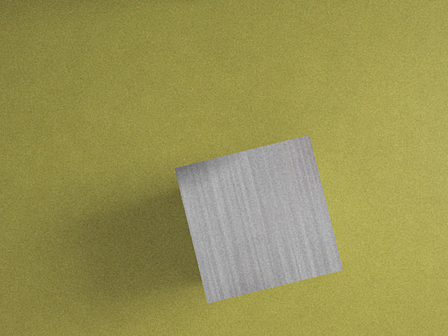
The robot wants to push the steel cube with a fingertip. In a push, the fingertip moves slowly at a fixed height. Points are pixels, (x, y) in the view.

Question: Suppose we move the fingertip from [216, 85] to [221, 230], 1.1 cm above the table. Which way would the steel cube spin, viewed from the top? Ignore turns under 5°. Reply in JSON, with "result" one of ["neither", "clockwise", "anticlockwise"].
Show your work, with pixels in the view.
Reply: In the view, it goes mostly down.
The center of mass is at [259, 218].
The push's line passes left of the center of mass.
Pushing down, left of the center of mass, turns it counterclockwise.
Answer: {"result": "anticlockwise"}
